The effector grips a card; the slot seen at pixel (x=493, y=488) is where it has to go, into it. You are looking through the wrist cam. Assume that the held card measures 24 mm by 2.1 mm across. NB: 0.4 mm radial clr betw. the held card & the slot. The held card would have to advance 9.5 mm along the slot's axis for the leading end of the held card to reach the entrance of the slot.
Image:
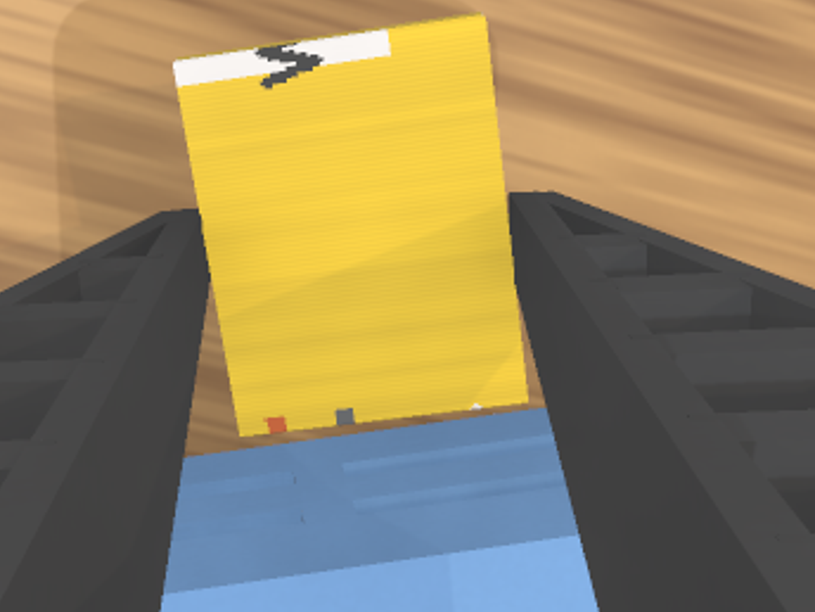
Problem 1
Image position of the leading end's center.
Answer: [382, 416]
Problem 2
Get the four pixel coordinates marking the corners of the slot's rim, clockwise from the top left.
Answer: [352, 500], [626, 461], [637, 475], [357, 515]
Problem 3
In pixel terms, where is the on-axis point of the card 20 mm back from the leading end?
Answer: [349, 186]
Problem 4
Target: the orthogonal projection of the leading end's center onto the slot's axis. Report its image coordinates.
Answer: [486, 387]
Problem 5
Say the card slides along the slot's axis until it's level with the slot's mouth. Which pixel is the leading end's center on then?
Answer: [392, 518]
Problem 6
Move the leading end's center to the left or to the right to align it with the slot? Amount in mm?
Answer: 9 mm right
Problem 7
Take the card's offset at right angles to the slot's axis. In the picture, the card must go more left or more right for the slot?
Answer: More right
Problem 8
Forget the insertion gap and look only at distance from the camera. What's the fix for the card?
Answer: Move it away from the camera.
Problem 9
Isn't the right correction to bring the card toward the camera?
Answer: No
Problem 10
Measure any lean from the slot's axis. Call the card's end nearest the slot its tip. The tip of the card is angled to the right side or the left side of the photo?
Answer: It is angled to the right side.
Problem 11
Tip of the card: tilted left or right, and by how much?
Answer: Right by 2°
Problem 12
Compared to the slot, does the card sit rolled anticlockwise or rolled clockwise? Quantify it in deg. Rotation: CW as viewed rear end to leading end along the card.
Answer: 8 degrees clockwise
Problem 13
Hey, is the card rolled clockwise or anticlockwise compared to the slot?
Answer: Clockwise
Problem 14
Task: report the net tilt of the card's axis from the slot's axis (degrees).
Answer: 3
